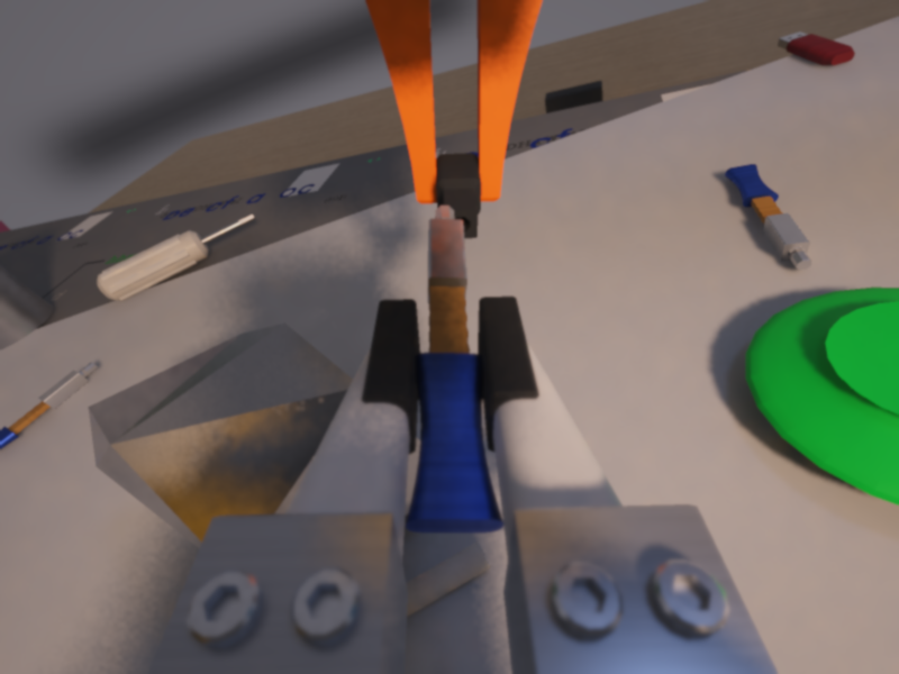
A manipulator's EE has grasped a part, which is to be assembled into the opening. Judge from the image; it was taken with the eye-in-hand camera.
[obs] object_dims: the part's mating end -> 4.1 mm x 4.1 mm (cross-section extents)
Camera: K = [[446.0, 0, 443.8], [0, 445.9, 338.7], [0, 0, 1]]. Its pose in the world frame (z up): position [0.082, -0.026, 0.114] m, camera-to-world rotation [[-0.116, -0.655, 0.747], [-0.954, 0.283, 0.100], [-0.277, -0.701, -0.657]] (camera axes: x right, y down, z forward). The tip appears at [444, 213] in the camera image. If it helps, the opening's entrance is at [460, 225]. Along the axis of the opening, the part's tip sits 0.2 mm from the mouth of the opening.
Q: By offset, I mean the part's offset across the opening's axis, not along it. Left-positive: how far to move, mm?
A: -4 mm
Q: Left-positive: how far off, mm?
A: 4 mm
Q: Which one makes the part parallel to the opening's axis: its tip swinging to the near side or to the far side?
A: near side
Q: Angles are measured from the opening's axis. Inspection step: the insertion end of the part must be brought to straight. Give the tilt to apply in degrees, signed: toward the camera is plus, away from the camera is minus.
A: 2°
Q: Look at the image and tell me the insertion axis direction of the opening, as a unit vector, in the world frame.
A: [0.98, -0.14, 0.13]
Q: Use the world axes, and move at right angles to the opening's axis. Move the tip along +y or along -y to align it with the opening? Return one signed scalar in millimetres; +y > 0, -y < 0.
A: -3
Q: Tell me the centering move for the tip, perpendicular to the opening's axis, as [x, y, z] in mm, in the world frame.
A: [0.2, -2.7, -4.3]
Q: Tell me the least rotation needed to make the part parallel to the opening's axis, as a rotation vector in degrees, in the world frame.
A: [0, -2, -1]
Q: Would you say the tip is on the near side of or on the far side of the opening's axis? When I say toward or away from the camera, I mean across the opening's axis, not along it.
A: near side
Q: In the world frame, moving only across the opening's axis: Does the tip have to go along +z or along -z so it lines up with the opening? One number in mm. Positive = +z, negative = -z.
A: -4
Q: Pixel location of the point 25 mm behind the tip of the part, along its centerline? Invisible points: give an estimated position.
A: [446, 288]
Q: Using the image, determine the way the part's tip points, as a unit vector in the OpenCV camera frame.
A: [-0.02, -0.74, 0.67]
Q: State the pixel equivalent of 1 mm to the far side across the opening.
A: 3.6
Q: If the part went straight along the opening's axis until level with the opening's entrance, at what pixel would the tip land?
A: [444, 212]
